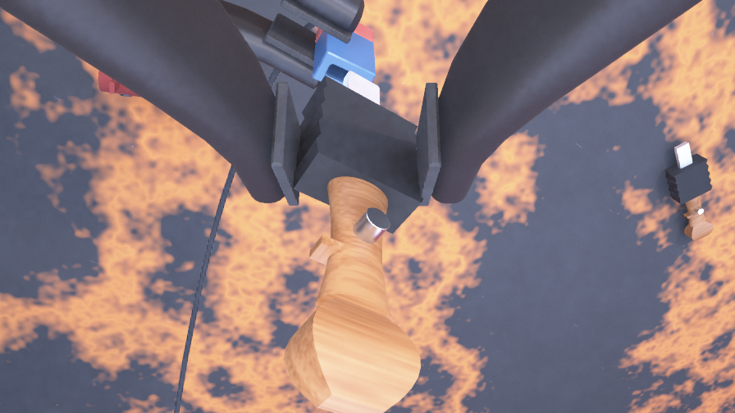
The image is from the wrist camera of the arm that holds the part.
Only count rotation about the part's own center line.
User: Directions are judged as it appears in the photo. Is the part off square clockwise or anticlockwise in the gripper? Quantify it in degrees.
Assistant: Clockwise, 32 degrees
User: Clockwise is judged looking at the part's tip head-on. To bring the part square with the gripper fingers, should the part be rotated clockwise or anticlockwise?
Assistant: Clockwise
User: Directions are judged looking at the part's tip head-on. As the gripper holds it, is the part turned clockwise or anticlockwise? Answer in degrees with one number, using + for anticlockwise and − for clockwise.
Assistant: 32
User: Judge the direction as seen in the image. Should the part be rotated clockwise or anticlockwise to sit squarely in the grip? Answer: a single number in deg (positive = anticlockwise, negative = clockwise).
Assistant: 32
